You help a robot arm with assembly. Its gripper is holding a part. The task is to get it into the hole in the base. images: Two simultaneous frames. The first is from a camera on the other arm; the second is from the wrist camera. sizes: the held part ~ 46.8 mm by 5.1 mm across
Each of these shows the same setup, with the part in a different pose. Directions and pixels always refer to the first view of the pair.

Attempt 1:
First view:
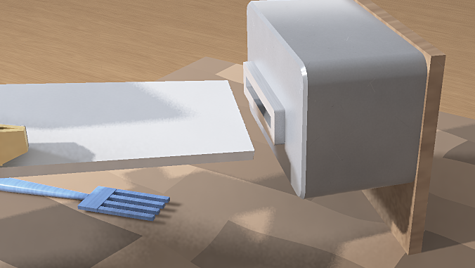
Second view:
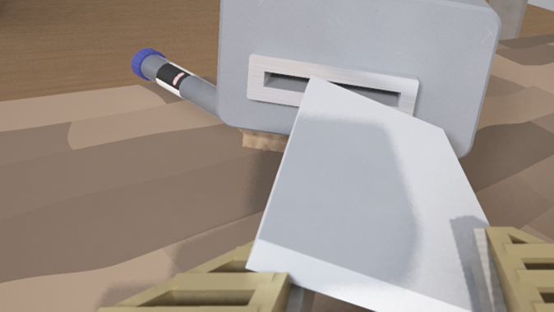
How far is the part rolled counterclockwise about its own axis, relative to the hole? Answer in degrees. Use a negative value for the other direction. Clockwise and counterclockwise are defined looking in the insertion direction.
-15
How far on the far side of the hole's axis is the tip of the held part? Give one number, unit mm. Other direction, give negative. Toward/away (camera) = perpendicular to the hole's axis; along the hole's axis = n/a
-14.1
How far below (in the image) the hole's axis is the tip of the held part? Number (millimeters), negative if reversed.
6.7
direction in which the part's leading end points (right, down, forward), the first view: [0.90, -0.06, 0.44]

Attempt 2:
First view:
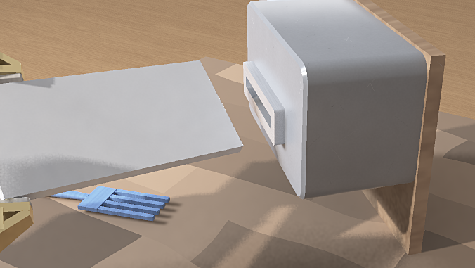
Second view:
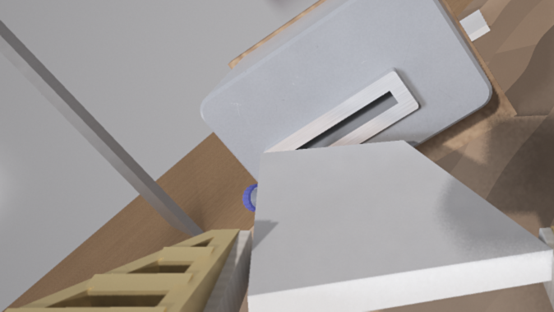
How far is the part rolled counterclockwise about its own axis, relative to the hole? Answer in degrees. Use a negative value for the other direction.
-33
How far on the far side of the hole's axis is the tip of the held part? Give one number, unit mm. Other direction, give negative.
0.1
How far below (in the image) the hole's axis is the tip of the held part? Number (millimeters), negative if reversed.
0.2
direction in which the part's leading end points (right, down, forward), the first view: [0.74, -0.19, 0.64]

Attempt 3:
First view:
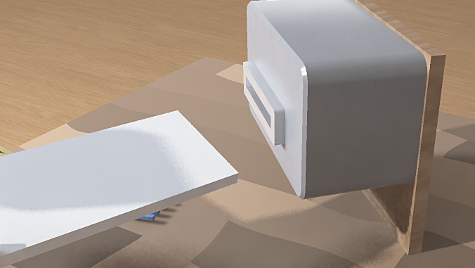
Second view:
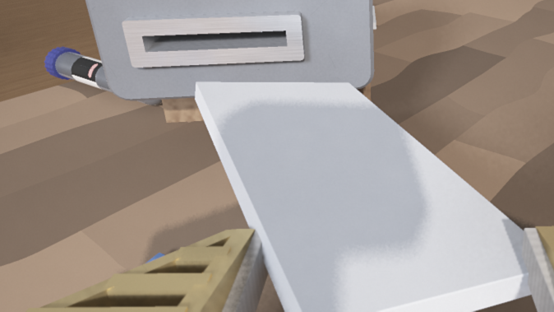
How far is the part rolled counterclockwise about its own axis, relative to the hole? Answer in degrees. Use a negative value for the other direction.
-12
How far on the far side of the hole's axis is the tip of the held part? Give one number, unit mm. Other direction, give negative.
-16.9
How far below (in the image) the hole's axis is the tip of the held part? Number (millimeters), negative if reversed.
16.5
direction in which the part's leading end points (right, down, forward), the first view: [0.73, -0.27, 0.63]

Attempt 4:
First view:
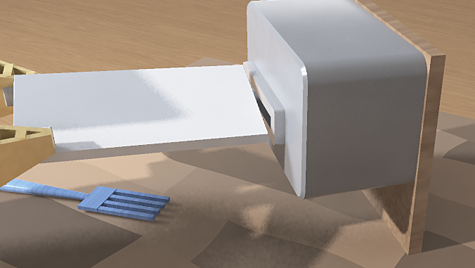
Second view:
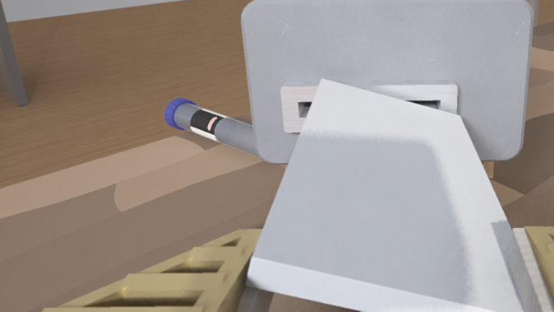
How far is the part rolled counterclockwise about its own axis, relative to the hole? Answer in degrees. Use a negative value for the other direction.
-17
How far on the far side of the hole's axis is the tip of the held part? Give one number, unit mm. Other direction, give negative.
-7.3
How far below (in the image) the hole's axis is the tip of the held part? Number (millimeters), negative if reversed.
0.3
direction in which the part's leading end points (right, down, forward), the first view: [0.92, -0.09, 0.38]

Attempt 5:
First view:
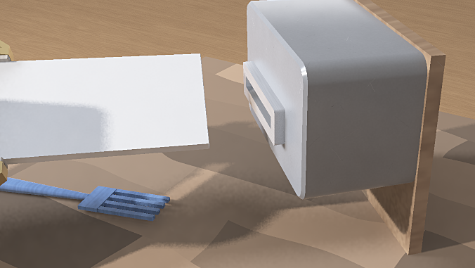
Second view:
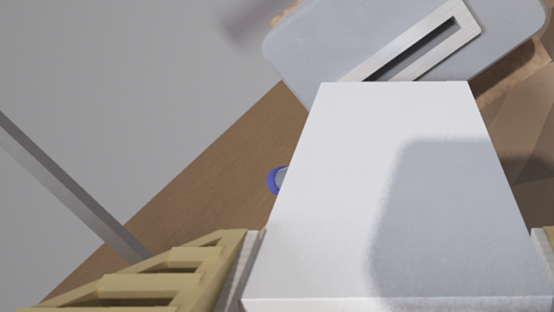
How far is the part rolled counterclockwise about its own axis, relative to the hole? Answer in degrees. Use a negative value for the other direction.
-35
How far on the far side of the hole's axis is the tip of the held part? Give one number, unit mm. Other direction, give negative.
6.3
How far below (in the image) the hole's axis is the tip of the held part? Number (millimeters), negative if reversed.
-2.8
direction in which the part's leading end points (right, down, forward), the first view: [0.96, -0.08, 0.26]

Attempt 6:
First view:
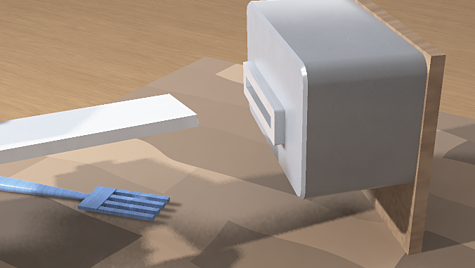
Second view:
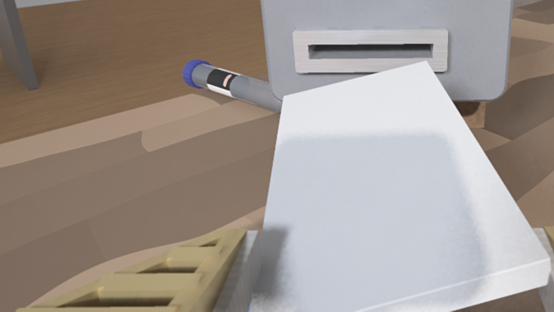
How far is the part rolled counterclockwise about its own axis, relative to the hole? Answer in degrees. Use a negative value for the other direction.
12
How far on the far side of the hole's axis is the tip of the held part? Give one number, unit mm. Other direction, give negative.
3.5
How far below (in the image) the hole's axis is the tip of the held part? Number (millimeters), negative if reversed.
0.3
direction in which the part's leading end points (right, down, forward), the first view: [0.87, -0.20, 0.45]
